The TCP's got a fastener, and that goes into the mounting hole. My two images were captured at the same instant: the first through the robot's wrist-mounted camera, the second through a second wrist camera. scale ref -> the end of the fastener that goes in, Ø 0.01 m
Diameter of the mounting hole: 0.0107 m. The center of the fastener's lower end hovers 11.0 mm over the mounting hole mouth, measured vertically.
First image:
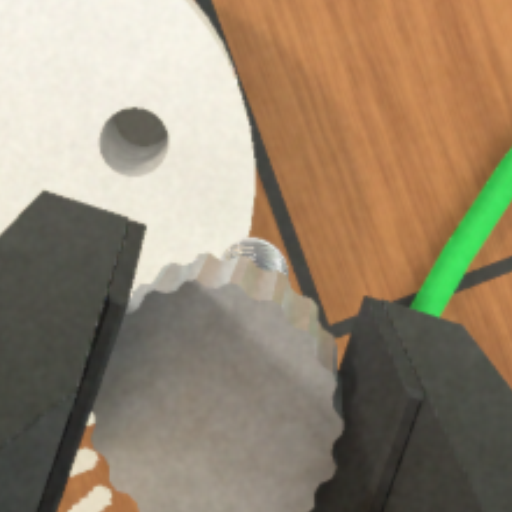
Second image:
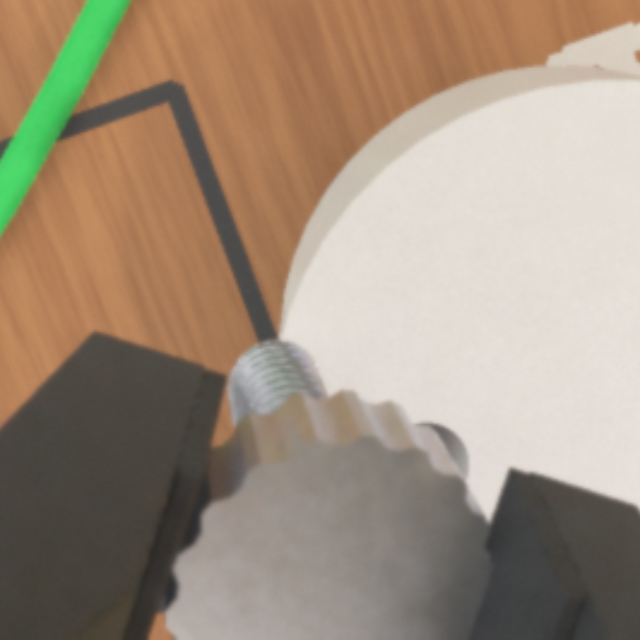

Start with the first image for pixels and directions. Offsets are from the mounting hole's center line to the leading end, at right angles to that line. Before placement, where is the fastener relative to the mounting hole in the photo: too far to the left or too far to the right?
It's too far to the right.
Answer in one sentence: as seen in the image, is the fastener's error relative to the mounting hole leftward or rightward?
Its error is rightward.
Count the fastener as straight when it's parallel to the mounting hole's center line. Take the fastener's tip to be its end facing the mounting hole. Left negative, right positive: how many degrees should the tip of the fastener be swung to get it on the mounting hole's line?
-11°
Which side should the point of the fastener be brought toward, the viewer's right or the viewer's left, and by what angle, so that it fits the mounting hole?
The viewer's left, 11°
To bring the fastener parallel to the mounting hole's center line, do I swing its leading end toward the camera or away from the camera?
toward
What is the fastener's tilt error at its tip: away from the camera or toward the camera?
The tip is off by 2° away from the camera.
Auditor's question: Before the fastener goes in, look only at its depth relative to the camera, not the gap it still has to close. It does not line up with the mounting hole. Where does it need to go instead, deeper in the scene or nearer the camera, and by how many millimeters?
Nearer the camera, 14.2 mm
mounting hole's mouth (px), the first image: (134, 142)
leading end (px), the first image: (254, 272)
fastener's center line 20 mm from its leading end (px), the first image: (231, 344)
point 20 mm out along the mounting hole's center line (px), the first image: (116, 183)
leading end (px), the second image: (273, 381)
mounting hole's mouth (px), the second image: (425, 465)
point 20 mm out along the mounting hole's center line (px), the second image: (449, 573)
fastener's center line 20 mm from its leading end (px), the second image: (306, 492)
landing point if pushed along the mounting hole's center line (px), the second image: (278, 341)
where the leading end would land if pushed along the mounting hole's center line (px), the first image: (249, 240)
